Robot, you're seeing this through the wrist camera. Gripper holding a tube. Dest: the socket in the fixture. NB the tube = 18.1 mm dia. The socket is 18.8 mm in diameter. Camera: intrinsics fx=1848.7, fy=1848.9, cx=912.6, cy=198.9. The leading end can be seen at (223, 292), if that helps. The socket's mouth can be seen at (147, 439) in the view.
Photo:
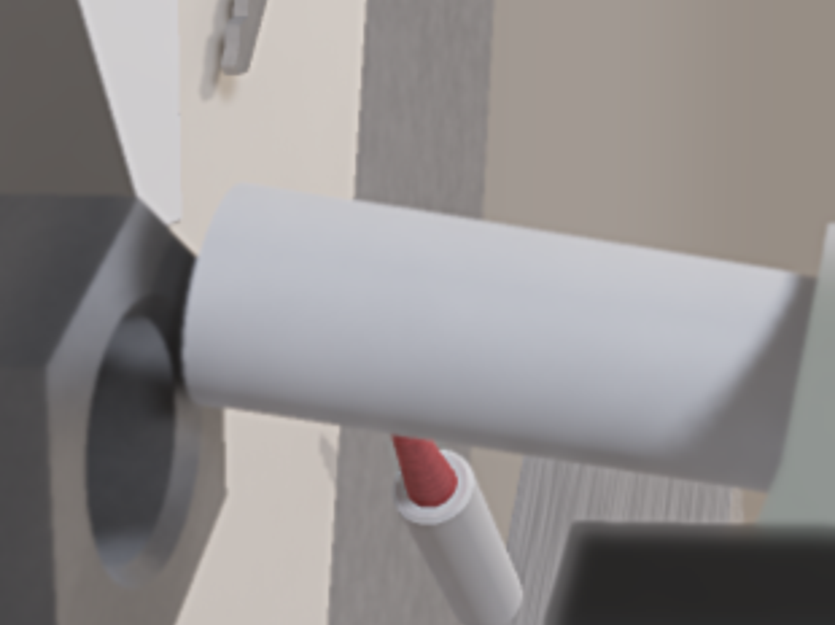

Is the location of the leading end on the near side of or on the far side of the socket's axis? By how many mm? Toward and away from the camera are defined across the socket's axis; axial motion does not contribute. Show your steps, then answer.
Leading end at (223, 292), socket at (147, 439)
Gap along the axis ≈ 1.6 mm
Pushed straight in, it lands at (203, 292)
Its miss has a component of 47.0 px to the far side
Scale that way ≈ 4.91 px/mm
Offset = 47.0 / 4.91 = 9.6 mm
=> 9.6 mm to the far side

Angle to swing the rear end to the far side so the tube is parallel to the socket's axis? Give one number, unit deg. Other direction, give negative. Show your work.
If it were straight, the tube would be seen about 70° from end-on
It's seen about 75° from end-on
Its rear end leans 75 - 70 = 5° to the far side, so its leading end points to the near side
=> -5

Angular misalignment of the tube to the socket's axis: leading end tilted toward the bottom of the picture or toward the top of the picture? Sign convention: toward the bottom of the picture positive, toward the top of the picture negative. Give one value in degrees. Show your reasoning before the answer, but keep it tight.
Leading end at (223, 292)
30 mm back along its center line: (595, 352)
If it were straight, that would be at (597, 300)
The difference has a component of 51.7 px toward the bottom of the picture
At about 12.36 px/mm, that's 51.7 / 12.36 = 4.2 mm
Its rear end leans asin(4.2 / 30) = 8° that way, so its leading end points toward the top of the picture
=> -8

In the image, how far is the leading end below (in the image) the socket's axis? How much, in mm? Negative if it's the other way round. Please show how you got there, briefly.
Leading end at (223, 292), socket at (147, 439)
Gap along the axis ≈ 1.6 mm
Pushed straight in, it lands at (203, 292)
Its miss has a component of 148.2 px toward the top of the picture
Scale that way ≈ 12.99 px/mm
Offset = 148.2 / 12.99 = 11.4 mm
=> -11.4

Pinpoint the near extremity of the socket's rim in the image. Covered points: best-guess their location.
(94, 444)

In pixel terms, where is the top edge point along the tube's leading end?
(245, 182)

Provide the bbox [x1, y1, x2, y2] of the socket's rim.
[94, 314, 194, 567]

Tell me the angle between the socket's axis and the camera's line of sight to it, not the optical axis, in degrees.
69

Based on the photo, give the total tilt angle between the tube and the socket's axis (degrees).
9

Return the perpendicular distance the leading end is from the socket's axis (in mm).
14.9
